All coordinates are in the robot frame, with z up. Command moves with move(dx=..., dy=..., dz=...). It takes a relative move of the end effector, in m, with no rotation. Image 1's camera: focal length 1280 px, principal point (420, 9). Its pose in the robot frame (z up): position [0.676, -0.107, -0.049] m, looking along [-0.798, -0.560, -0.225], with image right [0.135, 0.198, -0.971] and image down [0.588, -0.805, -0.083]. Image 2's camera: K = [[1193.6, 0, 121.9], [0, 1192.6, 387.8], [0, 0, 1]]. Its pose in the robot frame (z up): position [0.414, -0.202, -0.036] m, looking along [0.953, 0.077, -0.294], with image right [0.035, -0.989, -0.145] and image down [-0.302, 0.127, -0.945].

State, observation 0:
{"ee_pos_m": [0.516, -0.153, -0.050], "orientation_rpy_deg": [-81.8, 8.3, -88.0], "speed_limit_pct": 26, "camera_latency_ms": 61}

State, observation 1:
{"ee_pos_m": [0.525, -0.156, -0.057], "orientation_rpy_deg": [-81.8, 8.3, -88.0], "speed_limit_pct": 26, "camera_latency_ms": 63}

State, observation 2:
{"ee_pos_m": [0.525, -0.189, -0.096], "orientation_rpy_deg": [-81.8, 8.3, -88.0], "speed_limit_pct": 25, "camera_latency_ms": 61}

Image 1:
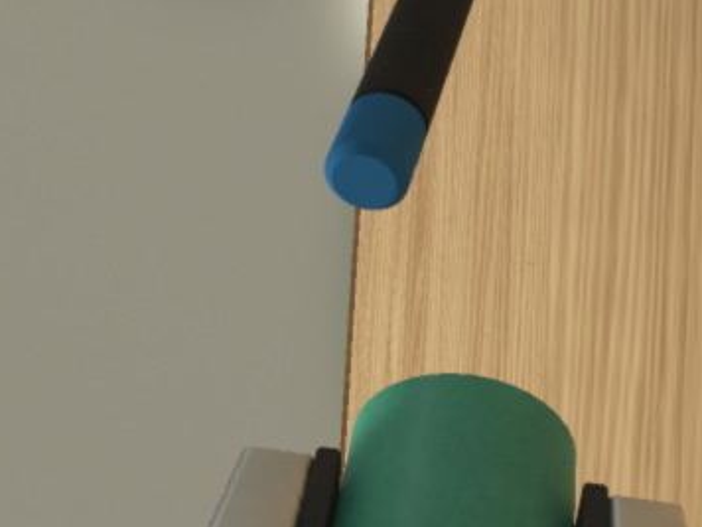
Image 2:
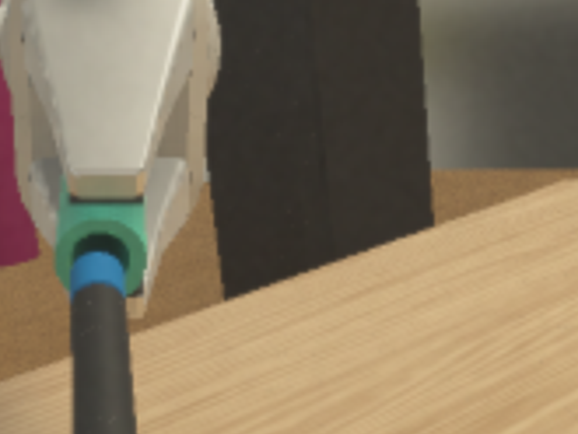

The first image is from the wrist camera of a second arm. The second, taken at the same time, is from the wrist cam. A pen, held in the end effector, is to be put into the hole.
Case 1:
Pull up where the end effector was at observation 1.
[0.525, -0.156, -0.057]

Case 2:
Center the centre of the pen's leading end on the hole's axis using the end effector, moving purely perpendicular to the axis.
move(dx=0.003, dy=0.002, dz=-0.011)
